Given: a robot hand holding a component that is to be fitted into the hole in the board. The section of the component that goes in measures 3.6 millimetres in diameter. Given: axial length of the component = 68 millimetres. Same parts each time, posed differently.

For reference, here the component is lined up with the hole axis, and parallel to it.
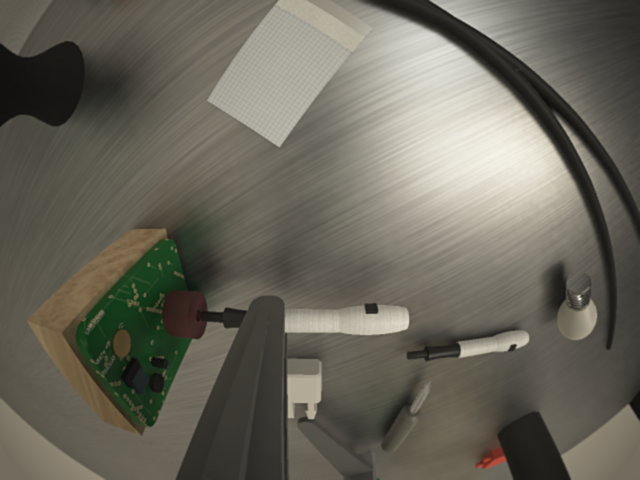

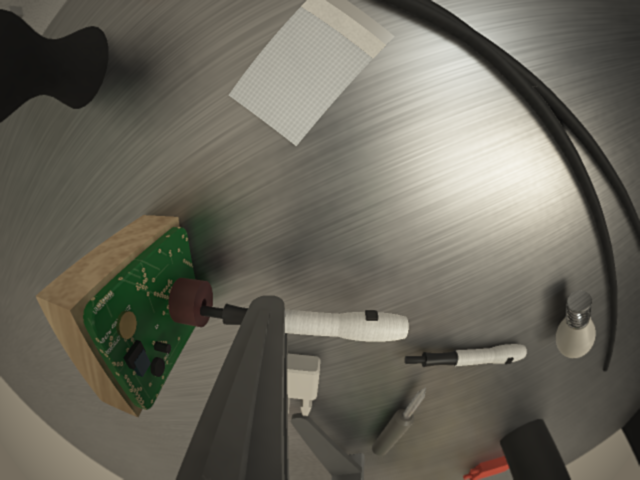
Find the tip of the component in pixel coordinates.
(201, 310)
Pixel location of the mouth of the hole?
(204, 304)
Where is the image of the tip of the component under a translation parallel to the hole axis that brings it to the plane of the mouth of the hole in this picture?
(200, 310)

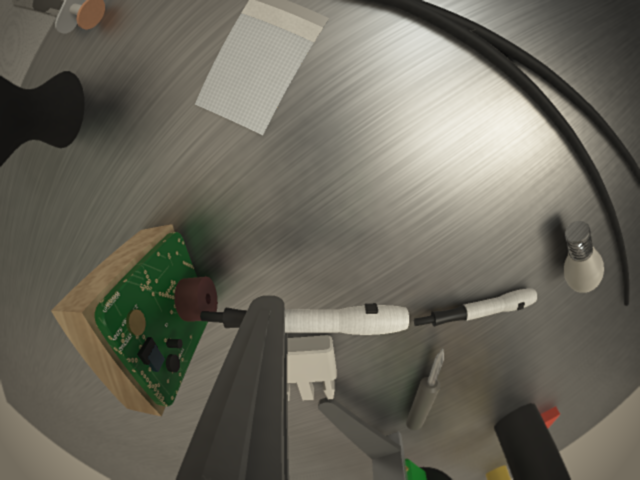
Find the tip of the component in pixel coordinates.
(202, 316)
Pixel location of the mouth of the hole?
(208, 298)
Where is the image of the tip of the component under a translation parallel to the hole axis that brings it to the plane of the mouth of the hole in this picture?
(199, 316)

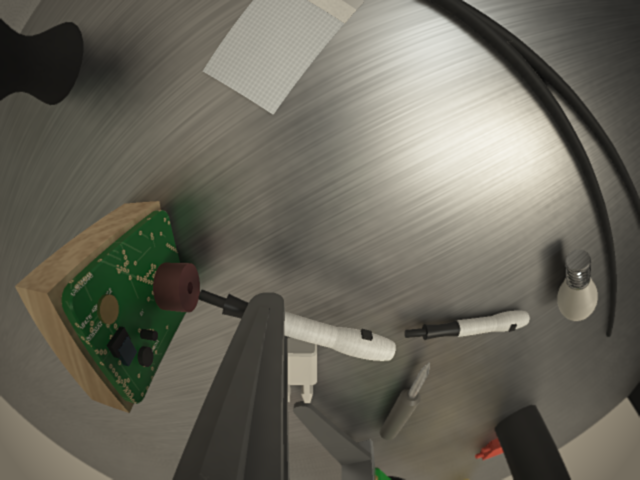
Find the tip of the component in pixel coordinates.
(200, 294)
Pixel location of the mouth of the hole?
(190, 287)
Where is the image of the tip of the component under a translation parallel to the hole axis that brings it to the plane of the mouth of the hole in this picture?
(187, 293)

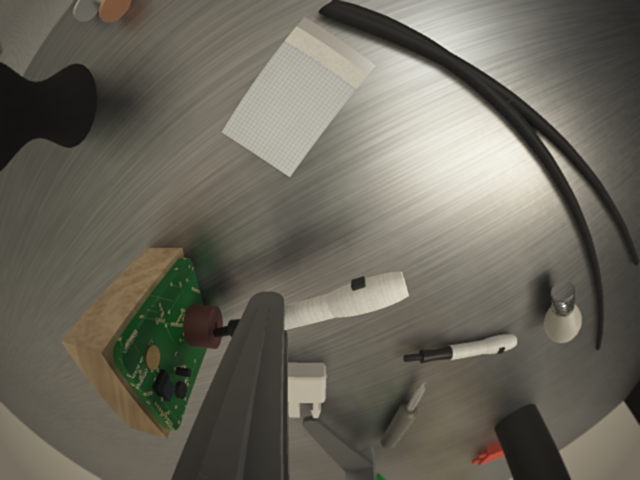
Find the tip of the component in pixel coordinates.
(216, 333)
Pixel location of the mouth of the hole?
(216, 327)
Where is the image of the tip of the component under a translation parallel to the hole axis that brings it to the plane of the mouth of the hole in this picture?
(213, 332)

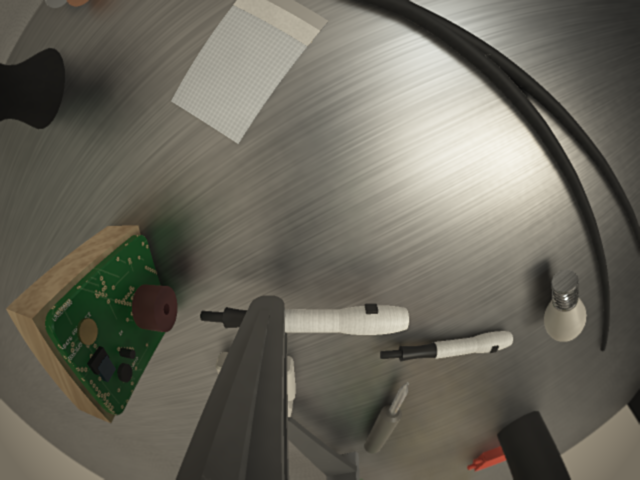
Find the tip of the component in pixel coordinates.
(202, 315)
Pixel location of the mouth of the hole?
(166, 309)
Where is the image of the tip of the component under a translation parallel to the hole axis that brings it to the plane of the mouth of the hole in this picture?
(167, 312)

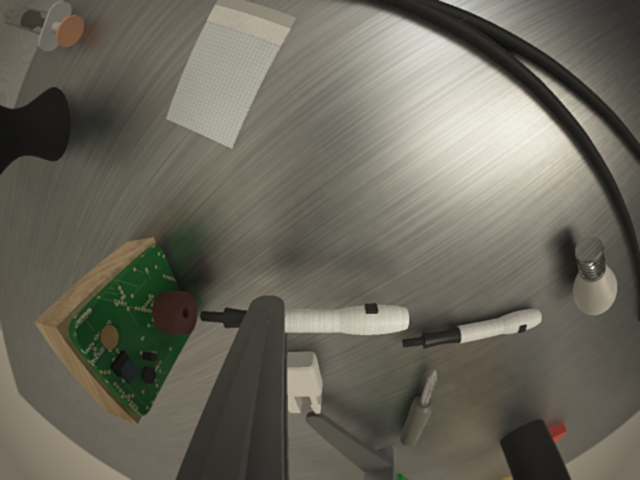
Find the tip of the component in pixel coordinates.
(202, 316)
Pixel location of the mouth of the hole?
(185, 313)
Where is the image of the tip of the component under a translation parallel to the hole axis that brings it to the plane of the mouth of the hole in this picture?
(177, 315)
